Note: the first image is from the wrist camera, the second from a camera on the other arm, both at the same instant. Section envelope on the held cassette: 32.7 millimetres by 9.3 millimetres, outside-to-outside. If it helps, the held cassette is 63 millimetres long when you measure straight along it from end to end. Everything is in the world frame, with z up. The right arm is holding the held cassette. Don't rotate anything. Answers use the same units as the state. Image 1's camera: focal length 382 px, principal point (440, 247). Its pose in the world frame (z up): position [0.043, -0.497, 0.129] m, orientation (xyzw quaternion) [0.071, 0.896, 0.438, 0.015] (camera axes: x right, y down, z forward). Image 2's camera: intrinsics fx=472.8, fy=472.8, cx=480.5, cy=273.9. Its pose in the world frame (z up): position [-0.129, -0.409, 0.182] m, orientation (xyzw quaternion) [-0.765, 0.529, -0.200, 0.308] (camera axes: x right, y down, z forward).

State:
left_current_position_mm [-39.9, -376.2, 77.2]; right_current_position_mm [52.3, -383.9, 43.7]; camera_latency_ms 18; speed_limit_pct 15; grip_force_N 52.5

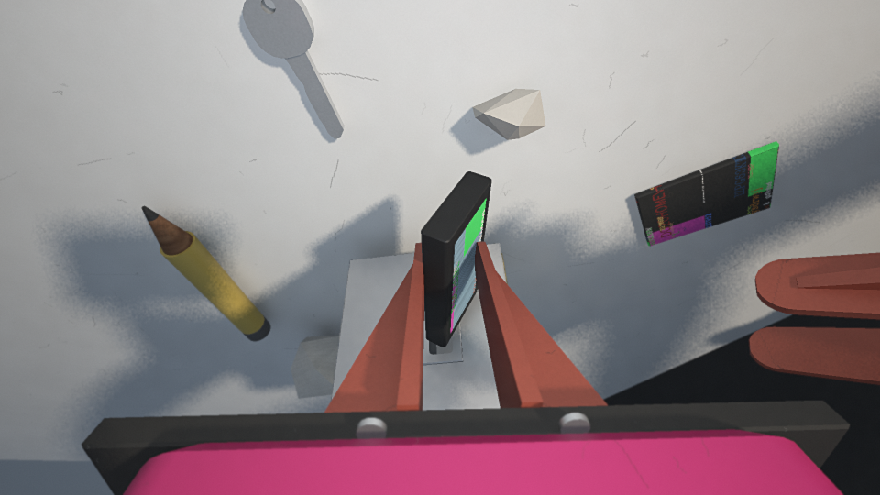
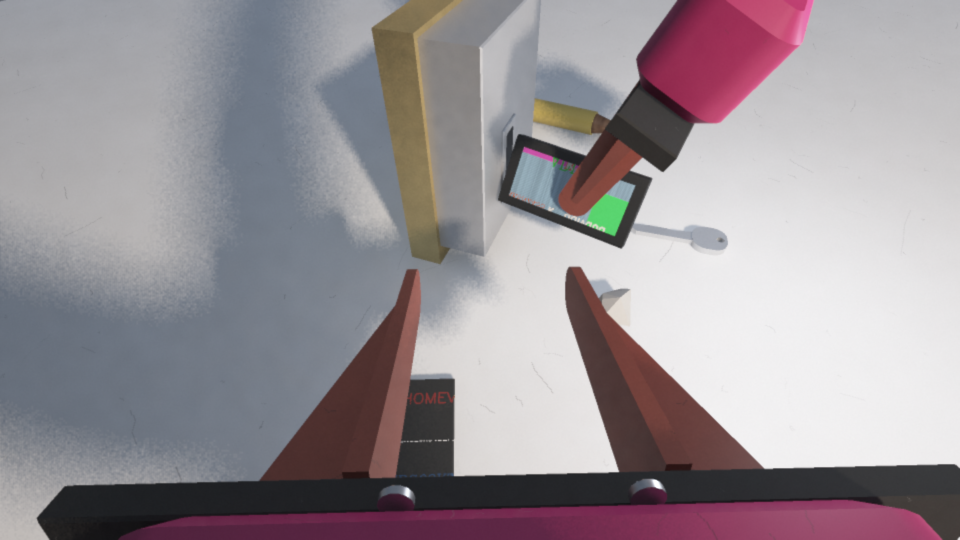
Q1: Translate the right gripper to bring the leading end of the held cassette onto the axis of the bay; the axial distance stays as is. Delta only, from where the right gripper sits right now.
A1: [6.0, 0.0, -0.2]

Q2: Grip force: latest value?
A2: 52.5 N
